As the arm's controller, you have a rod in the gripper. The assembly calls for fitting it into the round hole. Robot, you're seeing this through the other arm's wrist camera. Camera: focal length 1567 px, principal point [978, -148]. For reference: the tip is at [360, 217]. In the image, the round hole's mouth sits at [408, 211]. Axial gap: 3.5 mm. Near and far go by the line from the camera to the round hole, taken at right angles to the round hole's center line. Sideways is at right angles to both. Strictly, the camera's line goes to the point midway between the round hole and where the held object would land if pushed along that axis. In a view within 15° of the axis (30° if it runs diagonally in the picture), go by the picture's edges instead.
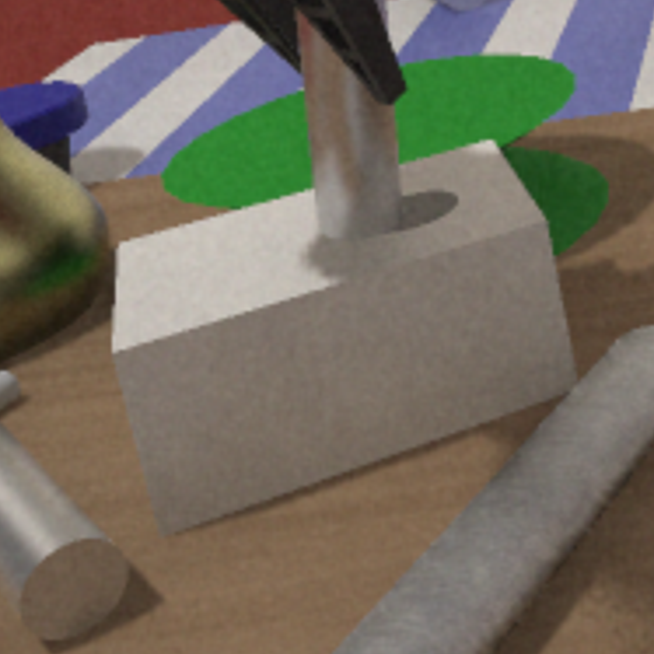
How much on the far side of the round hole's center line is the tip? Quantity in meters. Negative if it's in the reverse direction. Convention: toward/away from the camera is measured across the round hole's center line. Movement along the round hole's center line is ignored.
-0.0054
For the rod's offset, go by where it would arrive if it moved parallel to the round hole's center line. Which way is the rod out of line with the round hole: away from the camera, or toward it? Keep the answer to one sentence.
It is out of line toward the camera.
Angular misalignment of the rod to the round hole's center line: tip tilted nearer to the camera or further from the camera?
Further
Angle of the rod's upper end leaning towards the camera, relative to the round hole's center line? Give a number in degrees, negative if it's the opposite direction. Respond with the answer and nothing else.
12
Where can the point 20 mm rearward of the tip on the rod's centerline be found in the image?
[352, 124]
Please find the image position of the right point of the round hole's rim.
[458, 198]
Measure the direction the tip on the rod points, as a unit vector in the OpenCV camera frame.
[-0.06, 0.94, 0.34]
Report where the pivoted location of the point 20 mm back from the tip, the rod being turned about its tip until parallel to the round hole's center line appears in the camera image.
[338, 117]
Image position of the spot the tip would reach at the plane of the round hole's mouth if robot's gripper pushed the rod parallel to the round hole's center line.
[364, 234]
